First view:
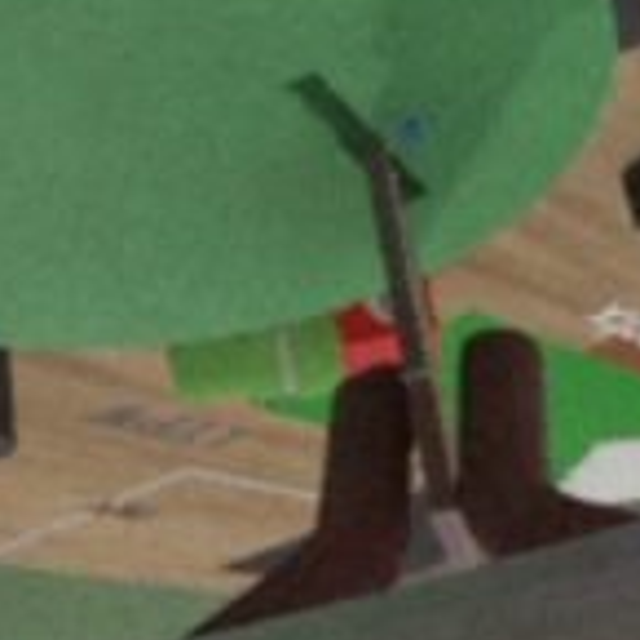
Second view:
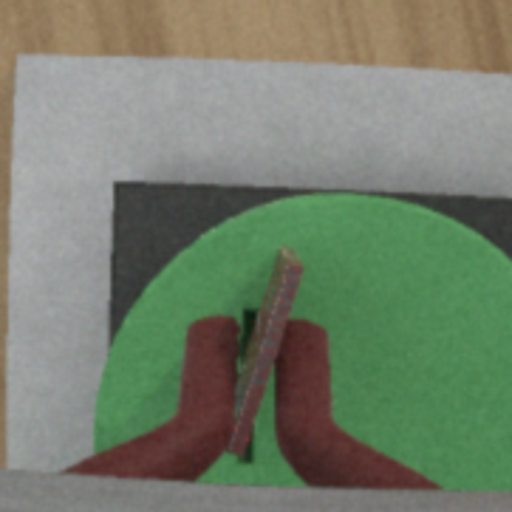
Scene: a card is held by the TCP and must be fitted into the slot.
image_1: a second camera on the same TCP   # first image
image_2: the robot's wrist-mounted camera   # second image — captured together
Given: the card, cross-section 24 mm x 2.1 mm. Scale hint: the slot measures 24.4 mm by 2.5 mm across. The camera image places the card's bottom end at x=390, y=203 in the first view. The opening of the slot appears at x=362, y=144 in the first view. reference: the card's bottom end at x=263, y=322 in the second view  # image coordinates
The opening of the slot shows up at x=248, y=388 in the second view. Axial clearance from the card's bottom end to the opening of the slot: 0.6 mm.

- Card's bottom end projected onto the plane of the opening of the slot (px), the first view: x=389, y=197
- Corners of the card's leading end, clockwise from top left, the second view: x=280, y=244, x=293, y=248, x=246, y=398, x=233, y=394
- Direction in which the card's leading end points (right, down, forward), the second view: [0.04, -0.05, 1.00]
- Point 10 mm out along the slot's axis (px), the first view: x=382, y=250
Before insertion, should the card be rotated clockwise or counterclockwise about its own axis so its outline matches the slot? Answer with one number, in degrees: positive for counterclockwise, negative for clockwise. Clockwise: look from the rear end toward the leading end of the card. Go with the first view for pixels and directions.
15
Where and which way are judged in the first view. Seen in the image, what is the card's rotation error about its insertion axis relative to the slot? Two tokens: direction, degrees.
clockwise 15
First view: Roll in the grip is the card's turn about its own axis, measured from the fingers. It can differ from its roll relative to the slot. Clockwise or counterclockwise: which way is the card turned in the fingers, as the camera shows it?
clockwise
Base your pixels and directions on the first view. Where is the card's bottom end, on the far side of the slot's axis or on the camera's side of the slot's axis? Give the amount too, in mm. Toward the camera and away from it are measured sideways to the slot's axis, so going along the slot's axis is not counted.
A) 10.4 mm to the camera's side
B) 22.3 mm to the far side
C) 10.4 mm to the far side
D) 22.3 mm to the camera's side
C
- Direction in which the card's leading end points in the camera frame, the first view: [-0.17, -0.87, 0.46]
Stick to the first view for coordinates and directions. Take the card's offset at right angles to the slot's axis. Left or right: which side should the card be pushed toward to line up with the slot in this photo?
left
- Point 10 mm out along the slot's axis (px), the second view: x=247, y=403
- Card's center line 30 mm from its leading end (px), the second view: x=264, y=358
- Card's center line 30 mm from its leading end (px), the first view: x=453, y=524
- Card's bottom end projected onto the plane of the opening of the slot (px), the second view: x=263, y=321
